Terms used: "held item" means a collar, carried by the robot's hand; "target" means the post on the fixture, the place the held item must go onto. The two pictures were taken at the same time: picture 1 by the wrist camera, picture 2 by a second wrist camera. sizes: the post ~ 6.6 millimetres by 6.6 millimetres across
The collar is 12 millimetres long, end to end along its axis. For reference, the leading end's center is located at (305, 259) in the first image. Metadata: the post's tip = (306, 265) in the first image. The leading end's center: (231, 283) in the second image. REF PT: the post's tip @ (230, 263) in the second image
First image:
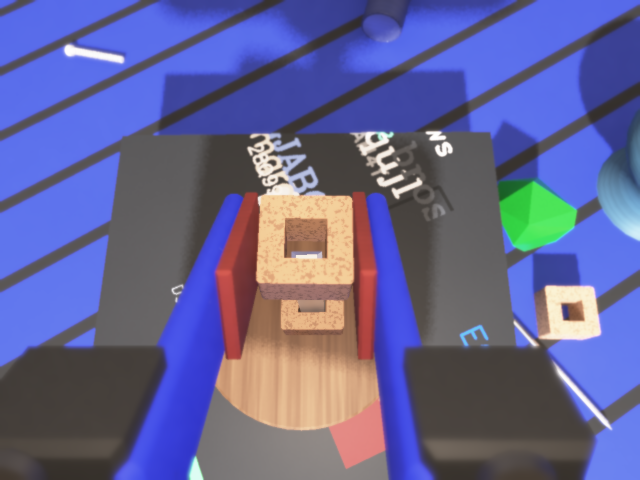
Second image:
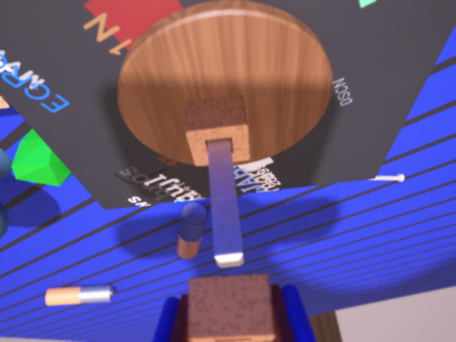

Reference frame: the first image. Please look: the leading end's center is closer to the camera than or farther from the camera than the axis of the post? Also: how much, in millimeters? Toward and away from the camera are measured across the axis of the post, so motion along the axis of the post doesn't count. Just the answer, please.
0.0 mm
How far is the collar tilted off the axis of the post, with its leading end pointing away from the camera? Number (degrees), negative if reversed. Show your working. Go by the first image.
If it were straight, the collar would be seen about 16° from end-on
It's seen about 19° from end-on
Its tail end leans 19 - 16 = 3° farther from the camera, so its leading end points closer to the camera
Answer: -3
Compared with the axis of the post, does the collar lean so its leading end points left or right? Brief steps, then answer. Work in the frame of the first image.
Leading end at (305, 259)
10 mm back along its center line: (305, 241)
If it were straight, that would be at (303, 244)
The difference has a component of 3.2 px right
At about 5.45 px/mm, that's 3.2 / 5.45 = 0.6 mm
Its tail end leans asin(0.6 / 10) = 3° that way, so its leading end points left
Answer: Left
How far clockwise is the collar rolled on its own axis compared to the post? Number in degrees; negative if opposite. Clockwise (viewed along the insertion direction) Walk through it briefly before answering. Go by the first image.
Across its leading end, its midline runs from (263, 258) to (347, 259)
Matched to the post, that would run from (263, 258) to (347, 259)
So it's rolled about 0°
Answer: 0
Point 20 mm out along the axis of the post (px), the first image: (300, 234)
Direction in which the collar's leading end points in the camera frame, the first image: [-0.03, 0.37, 0.93]
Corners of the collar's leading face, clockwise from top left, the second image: (187, 277), (269, 272), (267, 288), (200, 292)
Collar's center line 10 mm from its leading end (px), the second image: (233, 331)
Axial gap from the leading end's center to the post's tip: 4.5 mm
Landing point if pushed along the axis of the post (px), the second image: (229, 263)
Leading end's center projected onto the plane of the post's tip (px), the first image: (306, 264)
